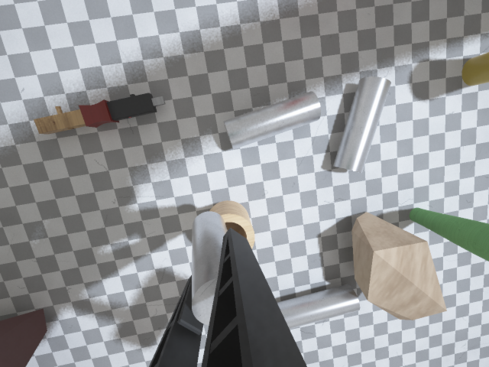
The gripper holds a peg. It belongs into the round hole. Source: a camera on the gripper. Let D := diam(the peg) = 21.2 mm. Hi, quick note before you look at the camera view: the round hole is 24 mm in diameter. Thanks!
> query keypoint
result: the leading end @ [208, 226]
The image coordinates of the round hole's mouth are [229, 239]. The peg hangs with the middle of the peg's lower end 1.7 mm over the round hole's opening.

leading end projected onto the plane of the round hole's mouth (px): [209, 225]
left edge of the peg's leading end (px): [192, 227]
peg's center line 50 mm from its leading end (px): [216, 275]
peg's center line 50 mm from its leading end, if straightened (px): [201, 270]

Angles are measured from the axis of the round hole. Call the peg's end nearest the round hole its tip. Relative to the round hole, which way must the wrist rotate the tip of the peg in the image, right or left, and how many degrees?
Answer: Right, 7.8 degrees

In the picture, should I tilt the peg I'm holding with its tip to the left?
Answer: No

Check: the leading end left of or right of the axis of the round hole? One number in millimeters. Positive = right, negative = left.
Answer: -14

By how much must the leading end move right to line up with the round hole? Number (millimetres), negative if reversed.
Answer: 14

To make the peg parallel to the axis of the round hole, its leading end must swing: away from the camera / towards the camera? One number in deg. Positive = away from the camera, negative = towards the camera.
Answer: 3.2

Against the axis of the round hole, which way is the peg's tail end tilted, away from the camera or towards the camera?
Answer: away
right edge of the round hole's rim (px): [246, 239]
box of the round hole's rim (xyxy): [211, 222, 246, 255]

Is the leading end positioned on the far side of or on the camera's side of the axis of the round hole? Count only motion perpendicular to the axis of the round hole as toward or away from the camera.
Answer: camera's side
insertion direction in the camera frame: [-0.09, -0.18, 0.98]
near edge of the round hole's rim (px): [230, 222]
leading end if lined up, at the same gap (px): [229, 240]
